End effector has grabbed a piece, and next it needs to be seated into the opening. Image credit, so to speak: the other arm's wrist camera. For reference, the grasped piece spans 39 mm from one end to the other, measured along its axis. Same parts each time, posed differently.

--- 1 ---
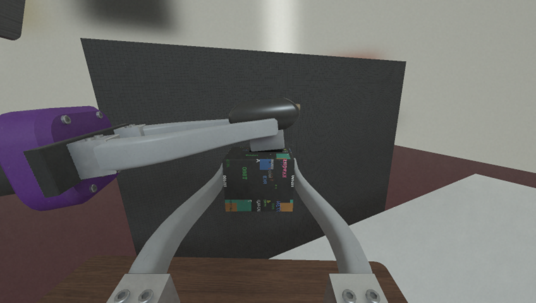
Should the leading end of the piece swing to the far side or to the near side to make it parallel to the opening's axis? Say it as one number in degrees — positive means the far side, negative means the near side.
-1

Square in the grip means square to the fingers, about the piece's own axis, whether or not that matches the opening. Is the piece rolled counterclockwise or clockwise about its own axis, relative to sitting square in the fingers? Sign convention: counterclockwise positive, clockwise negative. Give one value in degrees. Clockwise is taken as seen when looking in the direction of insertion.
-15

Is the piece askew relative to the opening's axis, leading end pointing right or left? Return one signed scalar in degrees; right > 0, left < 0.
6
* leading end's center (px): (267, 148)

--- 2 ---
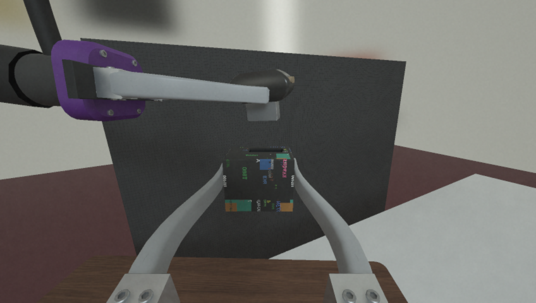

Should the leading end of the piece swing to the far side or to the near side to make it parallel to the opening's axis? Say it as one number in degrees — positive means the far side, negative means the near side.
-3

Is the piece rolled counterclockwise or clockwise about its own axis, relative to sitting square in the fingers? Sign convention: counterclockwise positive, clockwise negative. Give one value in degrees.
-20

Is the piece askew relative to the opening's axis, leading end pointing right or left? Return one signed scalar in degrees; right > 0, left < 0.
5
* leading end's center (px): (263, 119)

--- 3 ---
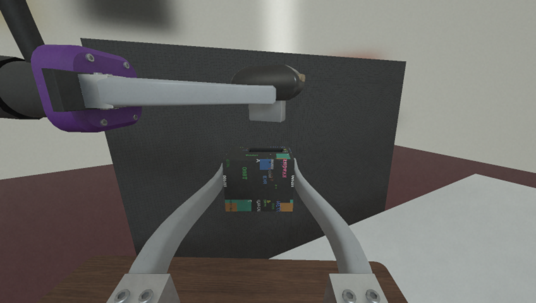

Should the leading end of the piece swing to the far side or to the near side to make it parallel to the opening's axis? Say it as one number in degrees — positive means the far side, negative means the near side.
0

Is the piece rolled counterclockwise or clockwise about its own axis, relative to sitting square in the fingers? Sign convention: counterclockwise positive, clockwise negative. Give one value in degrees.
-24

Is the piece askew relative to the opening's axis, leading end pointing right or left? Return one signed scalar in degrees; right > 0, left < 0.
0
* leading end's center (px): (267, 120)

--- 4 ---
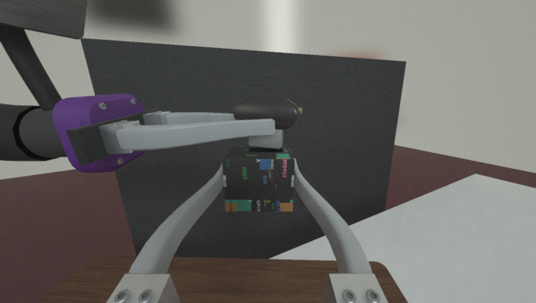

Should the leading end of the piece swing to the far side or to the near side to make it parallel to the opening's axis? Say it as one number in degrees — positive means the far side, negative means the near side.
4

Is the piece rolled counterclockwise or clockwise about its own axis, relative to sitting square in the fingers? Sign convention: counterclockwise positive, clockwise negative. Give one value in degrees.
-15

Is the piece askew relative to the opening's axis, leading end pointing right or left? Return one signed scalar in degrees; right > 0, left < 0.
-3
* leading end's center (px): (265, 146)
